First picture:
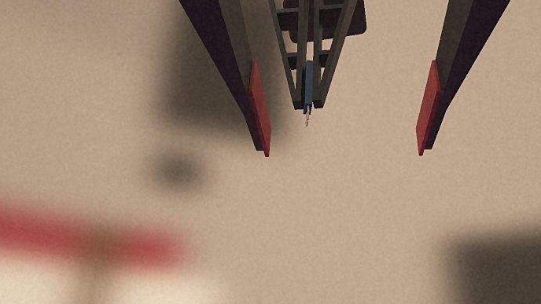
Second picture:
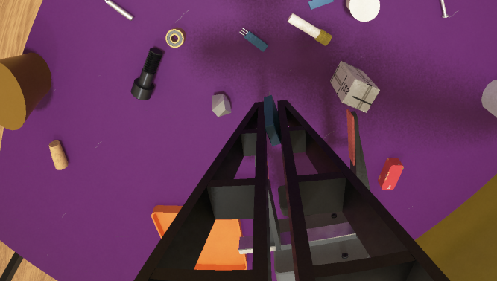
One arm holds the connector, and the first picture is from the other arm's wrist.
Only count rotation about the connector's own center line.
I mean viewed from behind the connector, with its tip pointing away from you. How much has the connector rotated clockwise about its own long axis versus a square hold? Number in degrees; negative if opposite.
-16
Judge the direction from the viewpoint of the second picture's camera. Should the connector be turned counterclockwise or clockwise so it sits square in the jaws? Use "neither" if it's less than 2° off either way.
clockwise
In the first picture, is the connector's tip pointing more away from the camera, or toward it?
toward
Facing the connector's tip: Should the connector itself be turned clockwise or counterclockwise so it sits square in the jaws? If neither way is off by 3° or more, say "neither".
counterclockwise
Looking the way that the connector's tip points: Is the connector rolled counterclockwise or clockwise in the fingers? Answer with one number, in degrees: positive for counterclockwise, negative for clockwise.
16
